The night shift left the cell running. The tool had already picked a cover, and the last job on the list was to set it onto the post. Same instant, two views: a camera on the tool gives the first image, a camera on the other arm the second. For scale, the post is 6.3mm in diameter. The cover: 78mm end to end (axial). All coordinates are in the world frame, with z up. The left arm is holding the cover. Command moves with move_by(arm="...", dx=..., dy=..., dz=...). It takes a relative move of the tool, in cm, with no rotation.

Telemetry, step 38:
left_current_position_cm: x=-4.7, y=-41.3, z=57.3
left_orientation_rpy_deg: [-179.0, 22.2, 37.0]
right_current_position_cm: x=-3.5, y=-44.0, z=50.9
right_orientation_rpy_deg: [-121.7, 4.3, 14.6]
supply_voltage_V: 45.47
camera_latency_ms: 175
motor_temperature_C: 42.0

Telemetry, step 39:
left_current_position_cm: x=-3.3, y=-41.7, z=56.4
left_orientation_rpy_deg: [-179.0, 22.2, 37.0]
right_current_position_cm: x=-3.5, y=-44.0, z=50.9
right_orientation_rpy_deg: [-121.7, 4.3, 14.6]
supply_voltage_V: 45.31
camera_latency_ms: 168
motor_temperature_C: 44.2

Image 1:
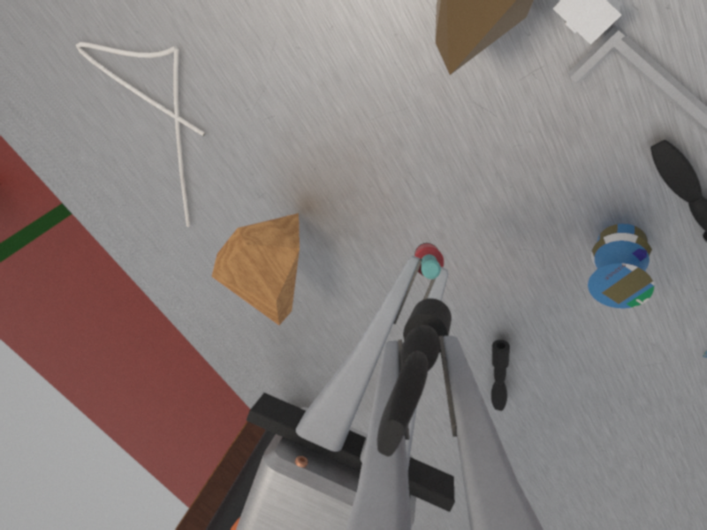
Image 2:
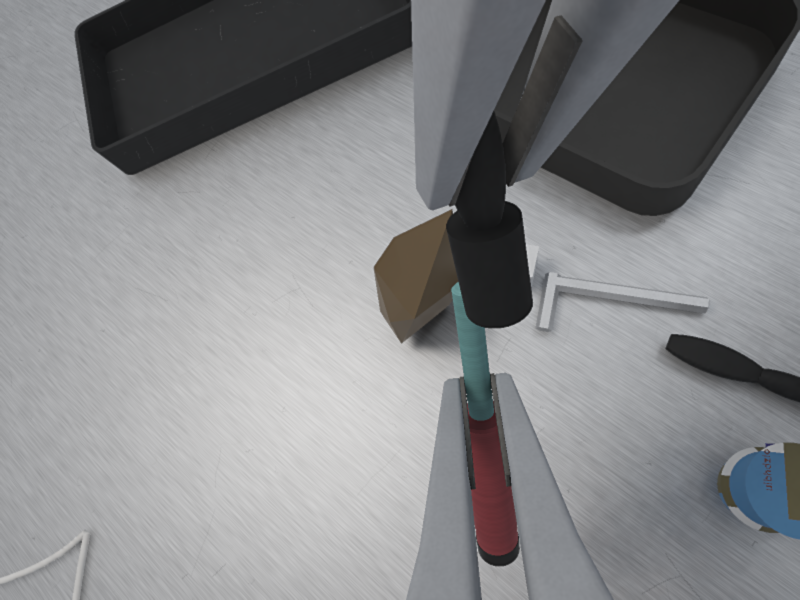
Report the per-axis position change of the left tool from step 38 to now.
x=1.4, y=-0.4, z=-0.9

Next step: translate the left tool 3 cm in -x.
move_by(arm="left", dx=-3.0, dy=0.0, dz=0.0)
